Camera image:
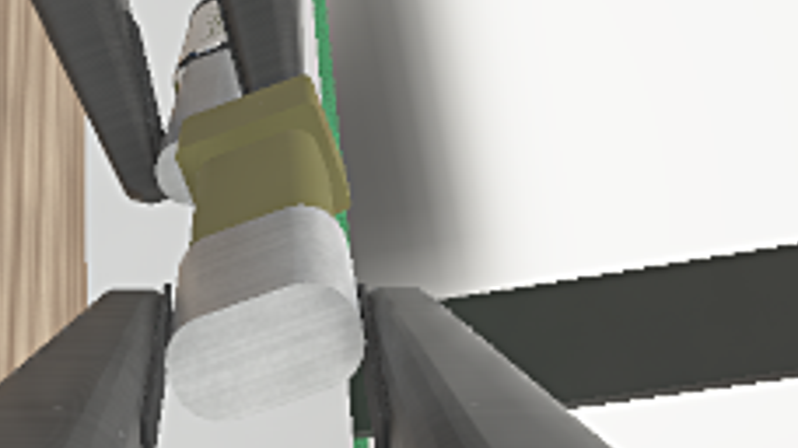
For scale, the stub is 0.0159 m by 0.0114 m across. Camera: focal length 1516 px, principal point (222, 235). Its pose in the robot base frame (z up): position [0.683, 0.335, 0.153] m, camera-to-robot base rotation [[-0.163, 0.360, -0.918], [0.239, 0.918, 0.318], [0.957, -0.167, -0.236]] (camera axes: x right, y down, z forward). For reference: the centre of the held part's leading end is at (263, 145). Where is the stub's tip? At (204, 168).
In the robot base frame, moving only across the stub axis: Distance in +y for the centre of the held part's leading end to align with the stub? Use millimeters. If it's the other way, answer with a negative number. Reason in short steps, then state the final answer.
Move right ≈ -9.0 mm, along [-0.12, 0.35, 0.93]
Move away from the camera ≈ 6.0 mm, along [0.04, 0.94, -0.35]
y: -9.0 × 0.35 + 6.0 × 0.94 = 2.5 mm
Final answer: 2.5
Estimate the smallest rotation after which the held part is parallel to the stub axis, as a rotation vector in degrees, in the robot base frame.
[0, 1, 1]
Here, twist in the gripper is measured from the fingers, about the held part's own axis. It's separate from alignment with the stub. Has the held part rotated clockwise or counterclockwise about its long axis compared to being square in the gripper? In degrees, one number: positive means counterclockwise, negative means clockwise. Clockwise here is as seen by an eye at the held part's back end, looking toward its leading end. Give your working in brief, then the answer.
Across its leading end, its midline runs from (199, 168) to (328, 122)
Square in the fingers, that would run from (194, 146) to (332, 145)
So it's rolled about 20° counterclockwise
Final answer: 20
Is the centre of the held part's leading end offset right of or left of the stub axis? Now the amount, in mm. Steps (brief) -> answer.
Leading end at (263, 145), stub at (204, 168)
Gap along the axis ≈ 3.4 mm
Pushed straight on, it lands at (263, 139)
Its miss has a component of 55.5 px right
Scale that way ≈ 6.19 px/mm
Offset = 55.5 / 6.19 = 9.0 mm
Final answer: Right, 9.0 mm
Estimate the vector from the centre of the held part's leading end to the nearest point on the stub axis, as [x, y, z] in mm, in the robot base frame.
[1.3, 2.4, -10.4]
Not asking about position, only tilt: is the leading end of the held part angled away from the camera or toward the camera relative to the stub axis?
Away
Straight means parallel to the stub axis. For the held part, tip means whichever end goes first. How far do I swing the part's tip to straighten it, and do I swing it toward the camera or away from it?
2°, toward the camera
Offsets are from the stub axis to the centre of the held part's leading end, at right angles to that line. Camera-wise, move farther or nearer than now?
Farther
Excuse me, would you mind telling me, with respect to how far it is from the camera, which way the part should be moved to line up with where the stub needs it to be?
Farther from the camera
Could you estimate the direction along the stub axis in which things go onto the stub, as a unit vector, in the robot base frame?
[-0.99, 0.00, -0.12]
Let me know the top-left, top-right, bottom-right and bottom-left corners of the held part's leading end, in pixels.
(179, 119), (309, 71), (346, 171), (218, 217)
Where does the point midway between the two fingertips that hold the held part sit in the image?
(264, 308)
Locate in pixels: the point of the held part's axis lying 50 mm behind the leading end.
(263, 246)
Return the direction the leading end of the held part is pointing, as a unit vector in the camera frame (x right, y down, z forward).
[0.02, -0.31, 0.95]
